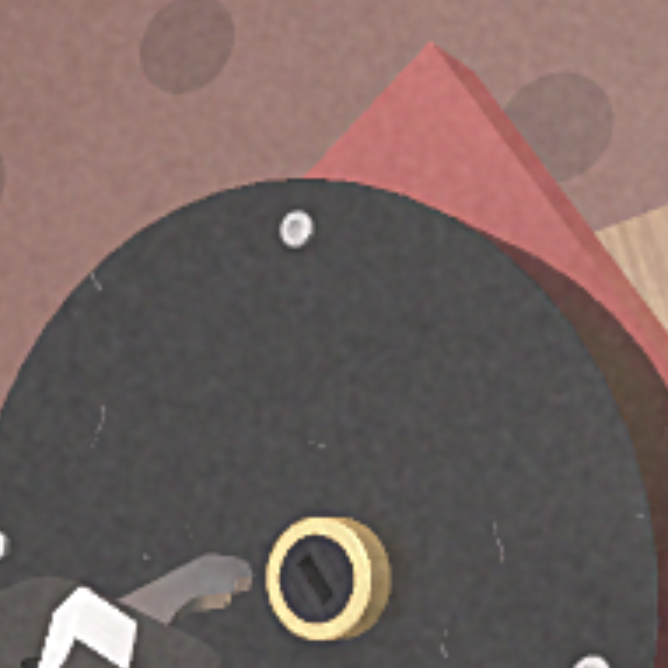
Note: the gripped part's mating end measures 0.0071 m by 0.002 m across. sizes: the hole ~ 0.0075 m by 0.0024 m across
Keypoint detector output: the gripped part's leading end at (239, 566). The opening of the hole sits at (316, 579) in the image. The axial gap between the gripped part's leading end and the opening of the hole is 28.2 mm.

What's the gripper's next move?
Swing the gripped part's rear end 14° toward the top of the picture and 9° away from the viewer, pivoting on its tip. Twist it 29° clockwise, as seen from its rear end. Shift the gripped part 0.18 cm toward the bottom of the picture and 0.68 cm away from the viewer. Then guide it straight in.

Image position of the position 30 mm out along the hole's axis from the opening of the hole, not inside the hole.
(187, 582)

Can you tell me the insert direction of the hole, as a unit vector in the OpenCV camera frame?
[0.54, -0.05, 0.84]

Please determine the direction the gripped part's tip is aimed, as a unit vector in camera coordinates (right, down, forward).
[0.39, -0.29, 0.87]

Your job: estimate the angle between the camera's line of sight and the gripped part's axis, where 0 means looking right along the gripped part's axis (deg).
30°

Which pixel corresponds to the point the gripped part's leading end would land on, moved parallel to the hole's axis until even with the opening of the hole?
(356, 565)
